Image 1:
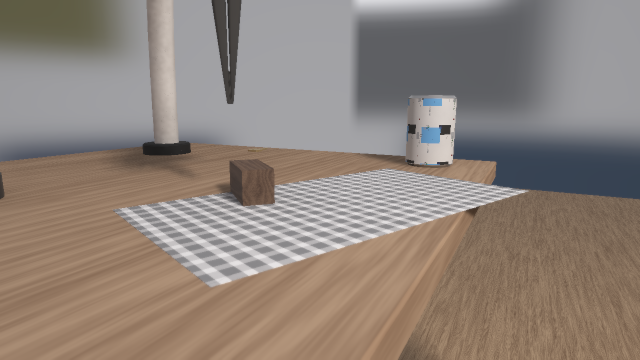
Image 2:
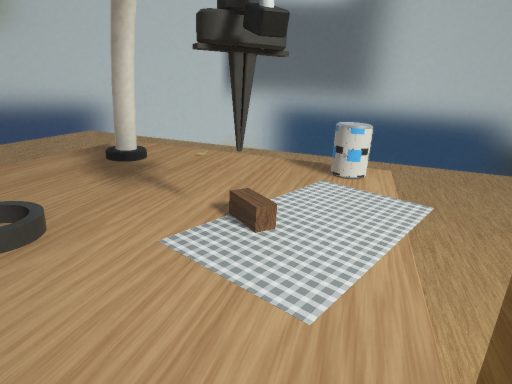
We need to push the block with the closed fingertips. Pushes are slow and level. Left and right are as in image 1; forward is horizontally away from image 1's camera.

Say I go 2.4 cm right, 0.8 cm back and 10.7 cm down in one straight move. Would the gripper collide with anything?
Yes.
